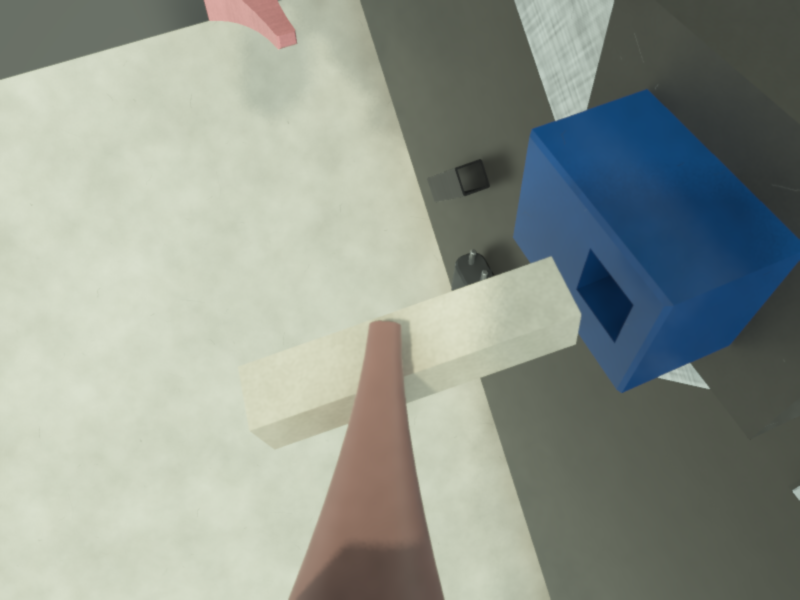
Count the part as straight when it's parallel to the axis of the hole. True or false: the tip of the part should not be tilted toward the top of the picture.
False

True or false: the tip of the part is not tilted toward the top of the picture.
True

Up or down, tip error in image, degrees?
Down 3°

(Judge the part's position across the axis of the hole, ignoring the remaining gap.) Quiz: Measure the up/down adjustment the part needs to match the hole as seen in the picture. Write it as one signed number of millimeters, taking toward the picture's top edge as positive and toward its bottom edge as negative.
-2 mm

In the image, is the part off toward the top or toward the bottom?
Top

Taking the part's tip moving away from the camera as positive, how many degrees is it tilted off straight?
-10°

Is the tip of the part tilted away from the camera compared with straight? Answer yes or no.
no

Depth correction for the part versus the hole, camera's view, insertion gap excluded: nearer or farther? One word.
farther
